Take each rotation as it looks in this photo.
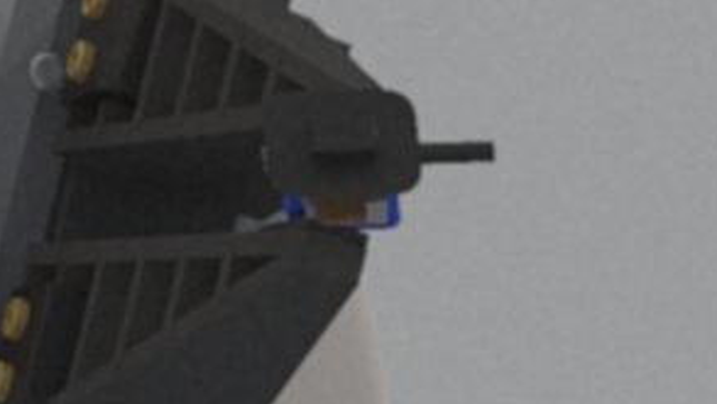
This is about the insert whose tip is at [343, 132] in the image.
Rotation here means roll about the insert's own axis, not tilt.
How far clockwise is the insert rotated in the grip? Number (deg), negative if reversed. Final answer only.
-18

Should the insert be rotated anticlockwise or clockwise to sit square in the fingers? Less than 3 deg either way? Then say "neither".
clockwise
